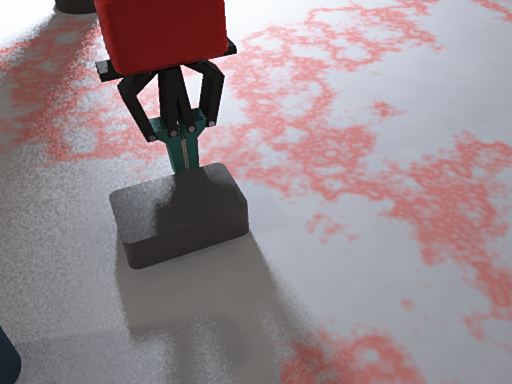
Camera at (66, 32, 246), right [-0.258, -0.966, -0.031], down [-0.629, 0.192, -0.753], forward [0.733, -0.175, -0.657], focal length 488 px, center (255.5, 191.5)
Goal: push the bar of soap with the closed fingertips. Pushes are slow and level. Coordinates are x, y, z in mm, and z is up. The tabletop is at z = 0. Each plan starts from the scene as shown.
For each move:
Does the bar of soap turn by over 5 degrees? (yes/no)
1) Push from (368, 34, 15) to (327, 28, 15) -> no
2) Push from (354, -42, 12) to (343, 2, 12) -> yes
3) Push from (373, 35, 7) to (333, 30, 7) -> no
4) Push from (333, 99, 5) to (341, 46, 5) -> yes
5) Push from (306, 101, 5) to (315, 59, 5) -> no
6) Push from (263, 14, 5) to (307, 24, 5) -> no
